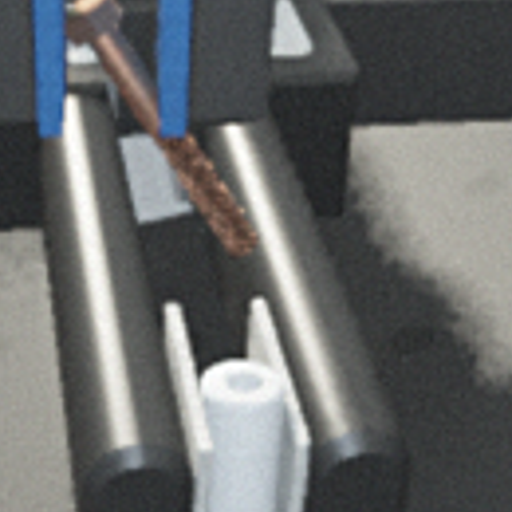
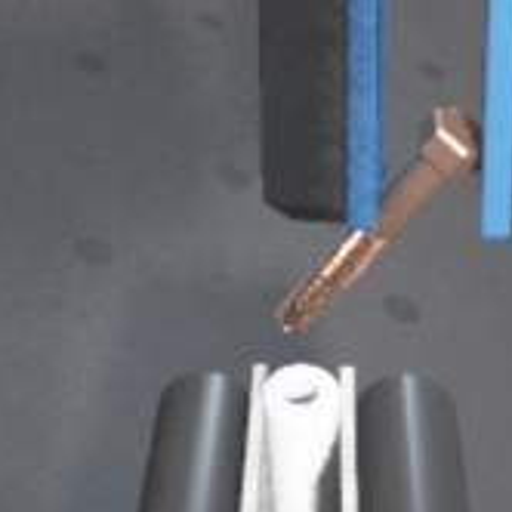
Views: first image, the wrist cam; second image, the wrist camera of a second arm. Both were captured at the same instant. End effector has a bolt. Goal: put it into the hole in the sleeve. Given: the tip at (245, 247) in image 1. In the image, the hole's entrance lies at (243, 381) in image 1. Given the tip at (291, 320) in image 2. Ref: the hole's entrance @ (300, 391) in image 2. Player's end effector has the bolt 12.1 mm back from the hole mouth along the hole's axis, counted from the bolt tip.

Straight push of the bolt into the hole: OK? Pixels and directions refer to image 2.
Not yet. Swing the bolt's tail end 32.1° to the left and 9.6° further from the camera, pivoting on its tip. Shift the bolt 3.1 mm further from the camera. Then push it straight in.
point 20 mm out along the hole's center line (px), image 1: (253, 180)
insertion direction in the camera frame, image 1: [0.00, 0.89, 0.46]
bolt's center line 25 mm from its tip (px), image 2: (456, 140)
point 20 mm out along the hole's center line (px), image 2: (290, 227)
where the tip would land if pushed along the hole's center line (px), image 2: (297, 416)
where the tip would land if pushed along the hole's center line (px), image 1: (240, 363)
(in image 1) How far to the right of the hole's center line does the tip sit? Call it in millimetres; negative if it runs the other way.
-0.4
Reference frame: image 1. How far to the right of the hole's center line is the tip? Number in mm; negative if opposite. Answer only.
-0.4
